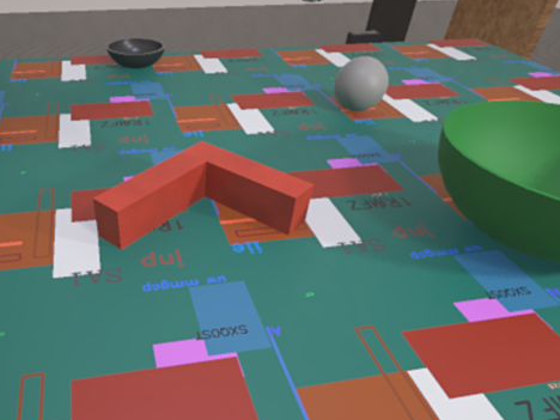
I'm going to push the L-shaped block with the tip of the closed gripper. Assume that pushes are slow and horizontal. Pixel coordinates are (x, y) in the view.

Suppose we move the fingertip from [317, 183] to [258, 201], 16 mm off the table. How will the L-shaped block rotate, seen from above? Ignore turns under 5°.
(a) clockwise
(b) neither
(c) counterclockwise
a

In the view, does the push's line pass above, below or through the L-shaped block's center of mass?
Below it

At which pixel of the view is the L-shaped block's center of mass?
[201, 190]

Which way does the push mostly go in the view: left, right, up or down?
left
